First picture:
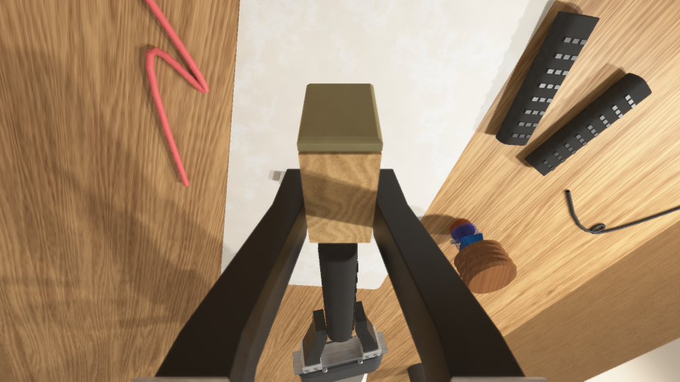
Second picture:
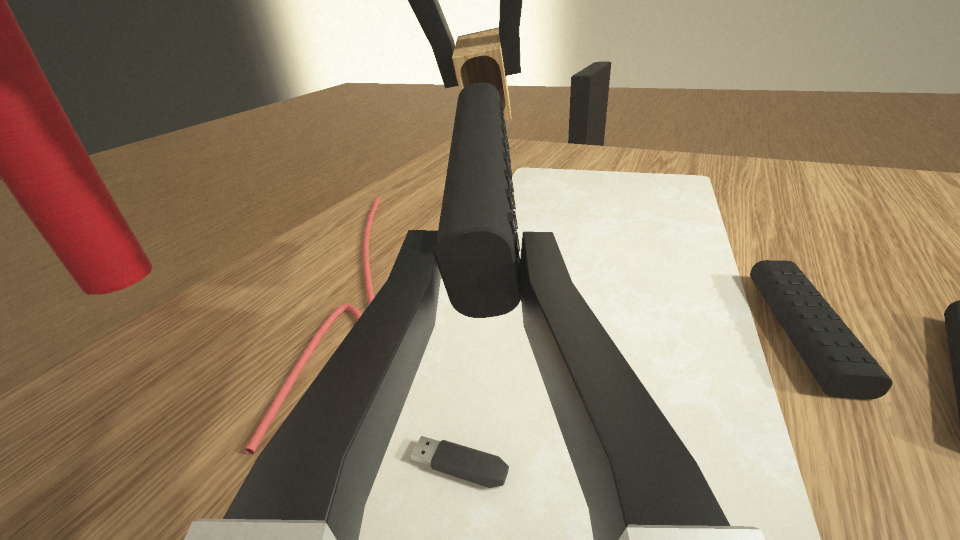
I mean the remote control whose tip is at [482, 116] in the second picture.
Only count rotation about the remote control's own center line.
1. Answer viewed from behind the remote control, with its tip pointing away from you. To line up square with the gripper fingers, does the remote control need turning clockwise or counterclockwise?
Clockwise
